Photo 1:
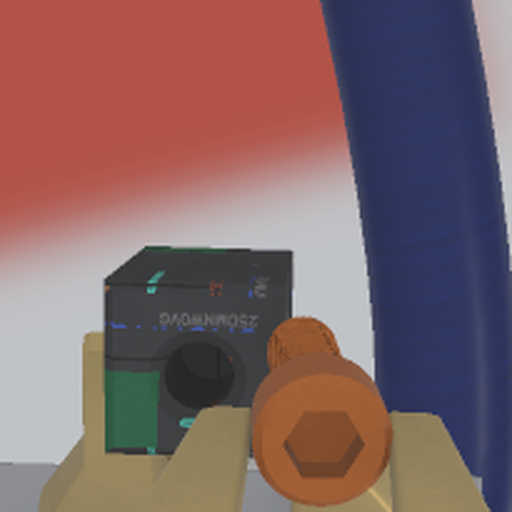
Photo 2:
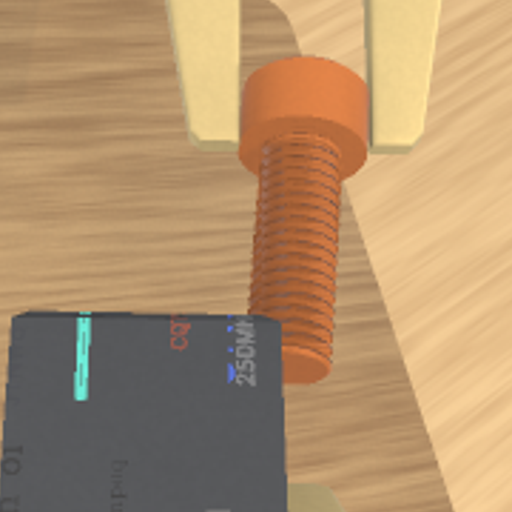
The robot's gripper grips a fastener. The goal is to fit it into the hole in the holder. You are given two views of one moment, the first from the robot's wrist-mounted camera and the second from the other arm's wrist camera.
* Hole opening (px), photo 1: (197, 378)
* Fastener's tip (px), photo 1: (301, 348)
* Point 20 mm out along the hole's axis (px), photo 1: (178, 418)
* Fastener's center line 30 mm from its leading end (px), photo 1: (318, 421)
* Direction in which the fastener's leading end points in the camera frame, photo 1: [-0.09, -0.24, 0.97]
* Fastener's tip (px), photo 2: (287, 369)
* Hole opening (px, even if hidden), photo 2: (152, 361)
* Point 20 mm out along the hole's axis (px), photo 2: (155, 203)
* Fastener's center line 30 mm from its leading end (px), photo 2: (302, 139)
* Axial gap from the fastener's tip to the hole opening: 2 mm
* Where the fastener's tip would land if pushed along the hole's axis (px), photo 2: (287, 386)
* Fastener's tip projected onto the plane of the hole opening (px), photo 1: (302, 345)
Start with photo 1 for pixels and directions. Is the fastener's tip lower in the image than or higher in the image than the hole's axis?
Higher
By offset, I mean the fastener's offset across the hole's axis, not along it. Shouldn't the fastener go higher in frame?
No
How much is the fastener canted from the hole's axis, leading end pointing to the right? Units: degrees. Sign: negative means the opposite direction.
-5
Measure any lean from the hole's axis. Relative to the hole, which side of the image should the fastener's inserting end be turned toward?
Right
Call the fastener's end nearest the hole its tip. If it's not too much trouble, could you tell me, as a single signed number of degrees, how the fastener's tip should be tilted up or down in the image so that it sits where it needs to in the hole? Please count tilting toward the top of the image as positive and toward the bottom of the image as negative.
-4°
